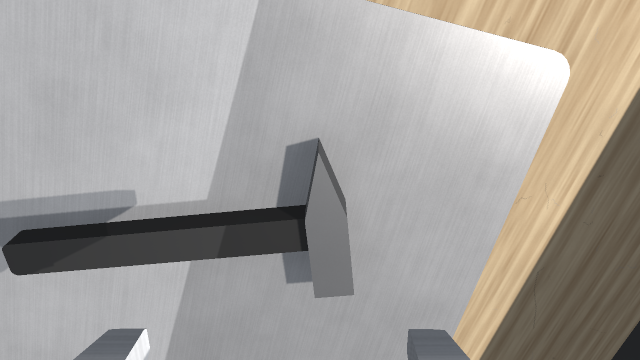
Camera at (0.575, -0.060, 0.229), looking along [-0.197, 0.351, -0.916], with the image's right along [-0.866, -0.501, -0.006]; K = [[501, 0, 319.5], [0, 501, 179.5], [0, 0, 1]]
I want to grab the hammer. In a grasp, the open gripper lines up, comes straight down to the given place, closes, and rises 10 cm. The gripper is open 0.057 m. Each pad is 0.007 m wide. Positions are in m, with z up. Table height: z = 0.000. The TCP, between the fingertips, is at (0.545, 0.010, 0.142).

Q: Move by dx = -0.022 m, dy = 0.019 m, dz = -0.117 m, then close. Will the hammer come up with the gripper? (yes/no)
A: no
